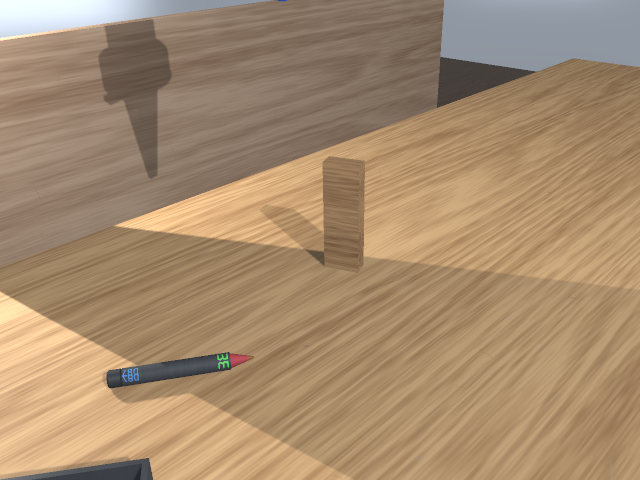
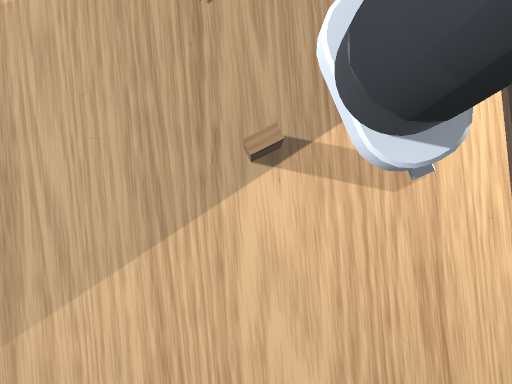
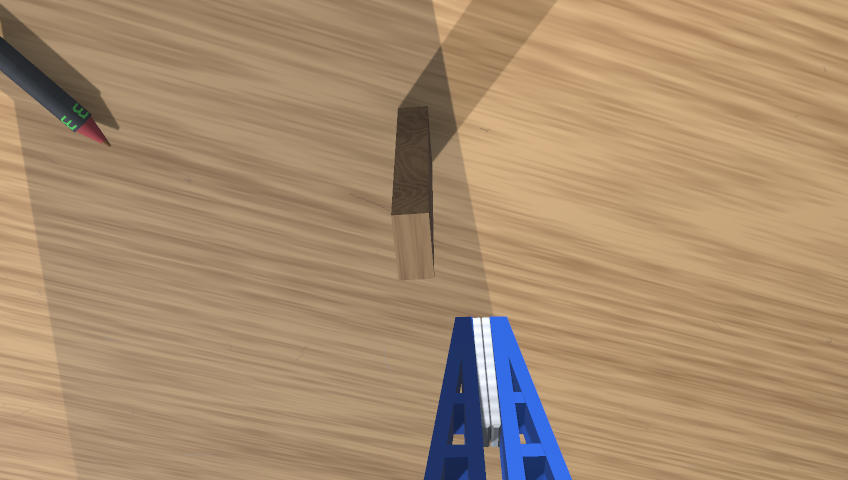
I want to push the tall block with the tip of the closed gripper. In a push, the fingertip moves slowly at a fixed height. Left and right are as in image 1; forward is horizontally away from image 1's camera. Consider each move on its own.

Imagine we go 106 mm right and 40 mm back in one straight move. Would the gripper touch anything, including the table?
No.

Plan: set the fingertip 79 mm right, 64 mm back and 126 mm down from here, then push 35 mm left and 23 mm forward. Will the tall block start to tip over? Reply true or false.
true
